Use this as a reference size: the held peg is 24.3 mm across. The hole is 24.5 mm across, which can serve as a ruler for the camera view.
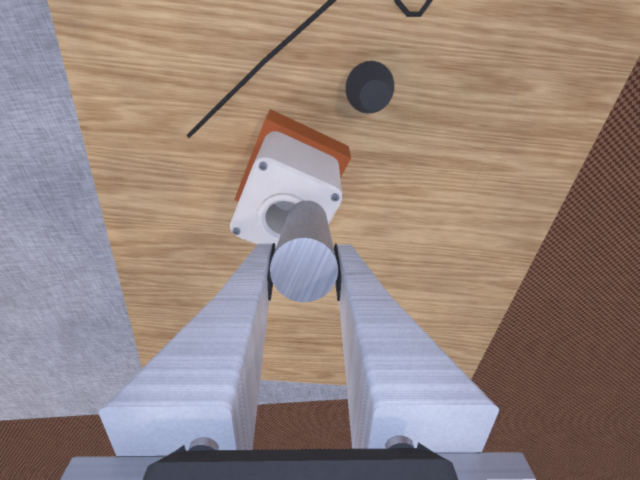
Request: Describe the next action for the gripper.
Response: Swing the held peg's back end 19° away from the camera, pivoting on its leading end. Shift the held peg 0.0138 m left and 0.0051 m away from the camera. Then guide it straight in.
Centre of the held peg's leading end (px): (307, 220)
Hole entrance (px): (284, 220)
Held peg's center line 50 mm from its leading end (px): (305, 241)
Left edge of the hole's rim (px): (264, 217)
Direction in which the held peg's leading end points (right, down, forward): [-0.02, -0.24, 0.97]
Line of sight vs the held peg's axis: 11°
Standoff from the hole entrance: 0.0056 m
